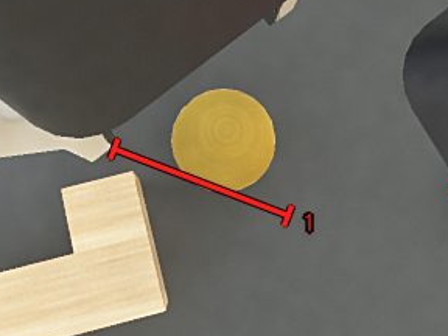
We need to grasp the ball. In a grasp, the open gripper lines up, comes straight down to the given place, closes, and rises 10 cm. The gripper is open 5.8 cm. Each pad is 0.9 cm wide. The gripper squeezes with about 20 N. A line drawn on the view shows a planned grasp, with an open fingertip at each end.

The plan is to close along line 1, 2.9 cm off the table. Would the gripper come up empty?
Yes
